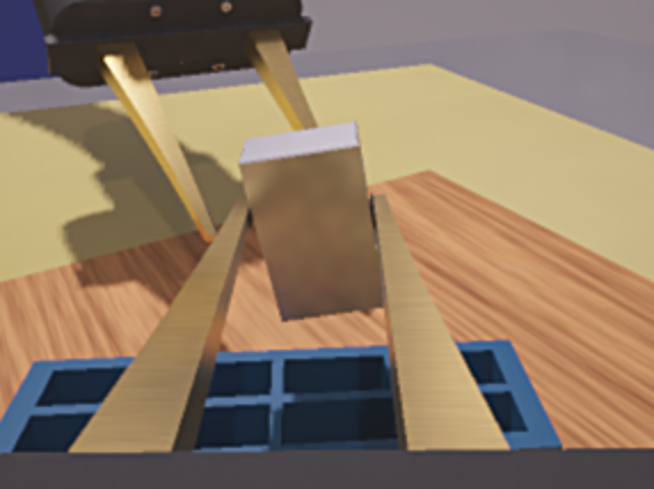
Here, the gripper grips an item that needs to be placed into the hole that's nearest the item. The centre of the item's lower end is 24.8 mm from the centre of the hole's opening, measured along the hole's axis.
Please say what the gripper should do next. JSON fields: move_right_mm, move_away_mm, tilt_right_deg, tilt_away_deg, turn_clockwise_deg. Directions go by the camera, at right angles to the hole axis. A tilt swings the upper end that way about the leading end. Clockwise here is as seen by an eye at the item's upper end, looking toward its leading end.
{"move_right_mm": 0.3, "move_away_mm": -5.5, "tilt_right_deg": 10, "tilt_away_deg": 5, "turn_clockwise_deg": -4}
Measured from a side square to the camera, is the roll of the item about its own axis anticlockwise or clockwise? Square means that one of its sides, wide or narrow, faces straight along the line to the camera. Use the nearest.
Clockwise
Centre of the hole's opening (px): (335, 373)
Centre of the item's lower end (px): (334, 299)
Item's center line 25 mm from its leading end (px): (319, 234)
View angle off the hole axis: 50°
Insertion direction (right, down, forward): [0.00, 0.92, 0.39]
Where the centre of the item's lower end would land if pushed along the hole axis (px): (334, 362)
